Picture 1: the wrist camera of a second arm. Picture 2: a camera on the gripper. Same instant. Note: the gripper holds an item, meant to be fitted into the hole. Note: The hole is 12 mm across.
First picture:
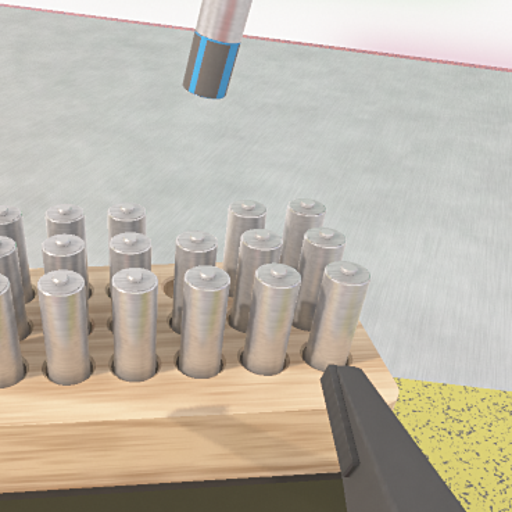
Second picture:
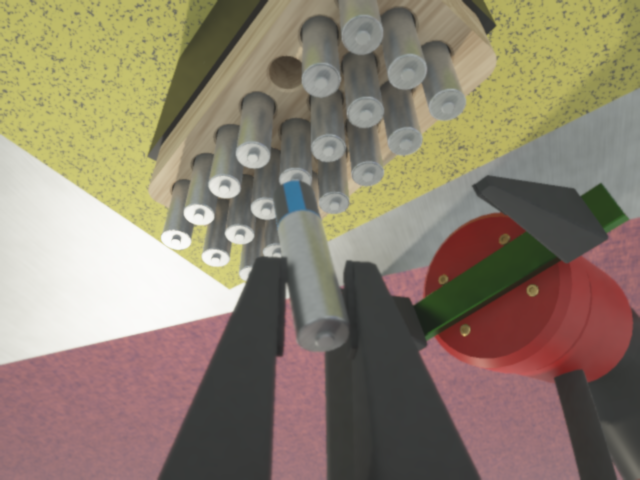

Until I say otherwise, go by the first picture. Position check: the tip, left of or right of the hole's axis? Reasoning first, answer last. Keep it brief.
Tip at (203, 91), hole at (183, 287)
Gap along the axis ≈ 57.0 mm
Pushed straight in, it lands at (189, 292)
Its miss has a component of 6.9 px right
Scale that way ≈ 3.4 px/mm
Offset = 6.9 / 3.4 = 2.0 mm
Final answer: Right
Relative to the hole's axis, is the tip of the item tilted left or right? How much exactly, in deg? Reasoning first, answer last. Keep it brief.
Tip at (203, 91)
10 mm back along its center line: (215, 46)
If it were straight, that would be at (207, 44)
The difference has a component of 8.4 px right
At about 4.5 px/mm, that's 8.4 / 4.5 = 1.9 mm
Its back end leans asin(1.9 / 10) = 11° that way, so its tip points left
Final answer: 11° left
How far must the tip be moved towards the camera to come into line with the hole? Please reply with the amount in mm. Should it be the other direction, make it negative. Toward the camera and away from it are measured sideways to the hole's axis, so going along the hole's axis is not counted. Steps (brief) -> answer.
The first picture: tip at (203, 91), hole at (183, 287)
The second picture: tip at (293, 196), hole at (287, 74)
Let g be the gap along the axis, d the offset away from the first picture's camera, and s the offset to the right in the first picture
s ≈ 2.0 mm
In the first picture it looks 45.8 mm out along the axis: 0.83 g + 0.56 d = 45.8
In the second picture it looks 29.0 mm out along the axis: 0.51 g - 0.6 d - 0.62 s = 29.0
Solving: g = 56.7 mm, d = -2.2 mm
Final answer: -2.2
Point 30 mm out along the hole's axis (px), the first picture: (188, 193)
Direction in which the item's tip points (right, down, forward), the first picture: [-0.21, 0.74, 0.64]
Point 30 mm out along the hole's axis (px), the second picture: (284, 130)
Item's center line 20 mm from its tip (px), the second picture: (305, 250)
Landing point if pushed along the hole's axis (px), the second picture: (296, 75)
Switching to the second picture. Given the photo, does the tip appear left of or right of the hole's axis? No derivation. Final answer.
Right
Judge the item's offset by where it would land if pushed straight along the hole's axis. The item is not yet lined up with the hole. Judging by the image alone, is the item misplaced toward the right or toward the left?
Toward the right
